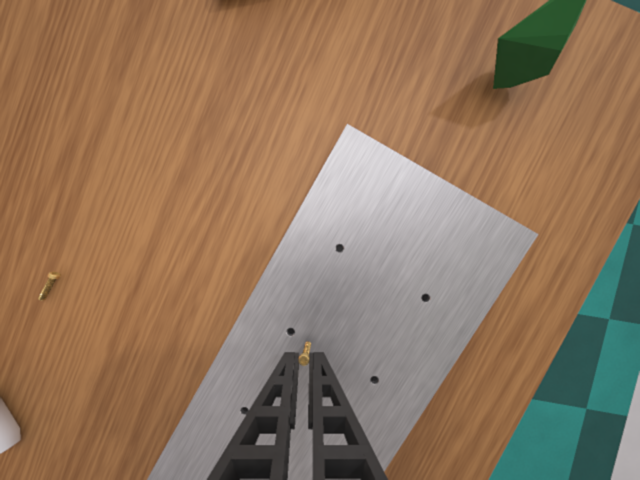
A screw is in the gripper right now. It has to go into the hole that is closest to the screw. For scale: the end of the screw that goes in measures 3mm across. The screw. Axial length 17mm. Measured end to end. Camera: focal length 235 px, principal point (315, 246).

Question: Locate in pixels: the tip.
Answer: (308, 344)
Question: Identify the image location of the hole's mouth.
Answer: (290, 332)
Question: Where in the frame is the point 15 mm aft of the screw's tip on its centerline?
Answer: (304, 358)
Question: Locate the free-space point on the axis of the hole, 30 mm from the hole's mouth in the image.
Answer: (279, 367)
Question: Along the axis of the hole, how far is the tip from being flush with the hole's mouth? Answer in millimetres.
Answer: 0.3 mm
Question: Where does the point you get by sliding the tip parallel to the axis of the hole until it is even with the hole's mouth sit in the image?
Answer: (308, 343)
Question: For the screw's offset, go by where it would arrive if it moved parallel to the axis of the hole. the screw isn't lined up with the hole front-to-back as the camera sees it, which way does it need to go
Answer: forward, toward the camera
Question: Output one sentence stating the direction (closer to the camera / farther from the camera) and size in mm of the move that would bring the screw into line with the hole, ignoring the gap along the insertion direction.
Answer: Move it 3.9 mm closer to the camera.
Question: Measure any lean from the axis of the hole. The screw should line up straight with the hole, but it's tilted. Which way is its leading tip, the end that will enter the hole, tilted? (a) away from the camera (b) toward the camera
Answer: a
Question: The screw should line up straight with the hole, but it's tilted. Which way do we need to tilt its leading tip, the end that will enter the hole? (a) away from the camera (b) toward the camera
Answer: b
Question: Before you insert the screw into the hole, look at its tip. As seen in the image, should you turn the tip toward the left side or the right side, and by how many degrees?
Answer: The left side, 4 degrees
